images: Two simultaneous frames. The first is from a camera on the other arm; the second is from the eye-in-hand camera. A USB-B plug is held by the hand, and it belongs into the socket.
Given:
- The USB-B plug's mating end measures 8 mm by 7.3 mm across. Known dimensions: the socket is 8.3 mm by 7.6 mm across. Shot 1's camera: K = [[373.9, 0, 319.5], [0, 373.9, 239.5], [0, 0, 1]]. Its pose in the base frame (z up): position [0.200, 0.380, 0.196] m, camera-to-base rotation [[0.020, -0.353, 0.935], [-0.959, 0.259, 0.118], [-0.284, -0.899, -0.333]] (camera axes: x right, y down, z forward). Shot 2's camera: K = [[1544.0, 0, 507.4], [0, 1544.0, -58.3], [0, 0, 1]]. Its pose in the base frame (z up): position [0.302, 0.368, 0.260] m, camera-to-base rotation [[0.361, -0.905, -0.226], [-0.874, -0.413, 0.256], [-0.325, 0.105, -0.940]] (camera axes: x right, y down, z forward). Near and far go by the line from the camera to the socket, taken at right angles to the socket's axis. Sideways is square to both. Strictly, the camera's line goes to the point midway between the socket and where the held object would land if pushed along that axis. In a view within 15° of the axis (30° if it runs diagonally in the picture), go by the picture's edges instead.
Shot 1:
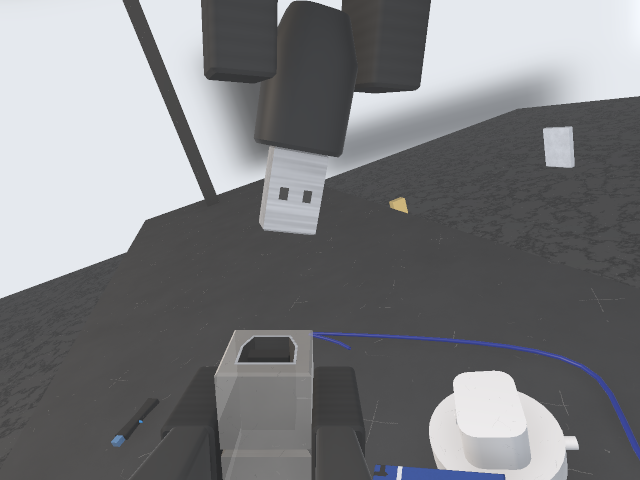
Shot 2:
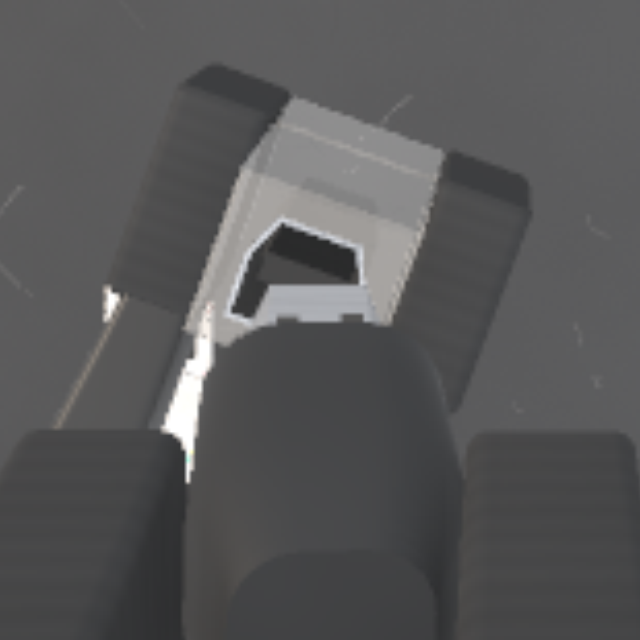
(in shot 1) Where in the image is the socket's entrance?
(268, 348)
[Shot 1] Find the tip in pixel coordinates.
(284, 227)
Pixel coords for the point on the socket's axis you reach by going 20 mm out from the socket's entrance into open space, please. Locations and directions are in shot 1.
(263, 225)
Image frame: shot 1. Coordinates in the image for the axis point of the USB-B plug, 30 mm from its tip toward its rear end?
(316, 18)
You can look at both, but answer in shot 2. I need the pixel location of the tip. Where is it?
(315, 341)
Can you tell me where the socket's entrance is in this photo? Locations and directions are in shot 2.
(301, 284)
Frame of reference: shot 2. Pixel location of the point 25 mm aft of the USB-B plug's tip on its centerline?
(327, 577)
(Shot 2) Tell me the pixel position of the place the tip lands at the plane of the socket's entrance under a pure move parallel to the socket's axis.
(355, 240)
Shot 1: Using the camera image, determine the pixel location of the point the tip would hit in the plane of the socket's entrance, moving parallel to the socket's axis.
(287, 334)
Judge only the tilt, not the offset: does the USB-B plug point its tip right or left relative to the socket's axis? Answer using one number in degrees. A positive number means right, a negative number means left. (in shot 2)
-9.8
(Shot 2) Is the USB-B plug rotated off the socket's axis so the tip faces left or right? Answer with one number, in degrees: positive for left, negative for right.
9.8
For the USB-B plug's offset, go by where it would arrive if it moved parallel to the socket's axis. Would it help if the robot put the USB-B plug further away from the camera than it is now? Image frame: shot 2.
Yes
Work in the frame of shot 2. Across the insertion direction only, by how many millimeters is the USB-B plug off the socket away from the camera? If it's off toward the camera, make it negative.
-4.6 mm
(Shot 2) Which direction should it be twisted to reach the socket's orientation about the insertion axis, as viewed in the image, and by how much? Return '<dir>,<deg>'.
clockwise,17.3
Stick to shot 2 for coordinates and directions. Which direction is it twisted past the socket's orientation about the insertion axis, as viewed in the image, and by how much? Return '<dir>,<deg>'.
counterclockwise,17.3
